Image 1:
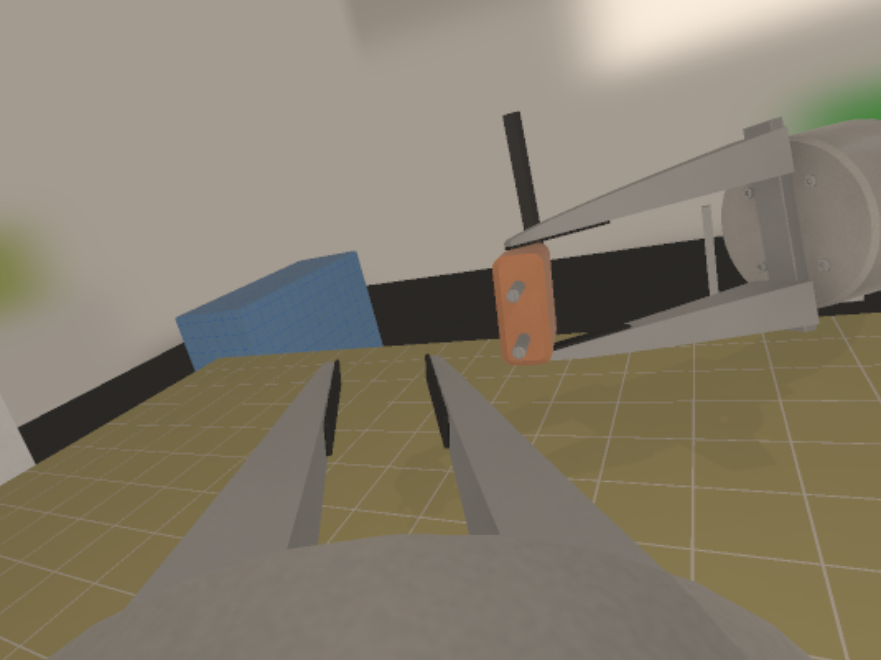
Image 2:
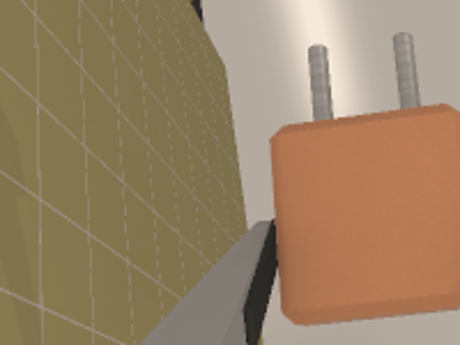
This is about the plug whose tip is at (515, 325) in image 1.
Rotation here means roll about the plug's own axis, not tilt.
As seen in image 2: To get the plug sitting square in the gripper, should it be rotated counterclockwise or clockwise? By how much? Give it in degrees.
clockwise, 7°

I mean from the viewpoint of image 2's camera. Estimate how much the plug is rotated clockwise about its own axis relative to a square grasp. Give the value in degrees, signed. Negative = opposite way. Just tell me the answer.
-7
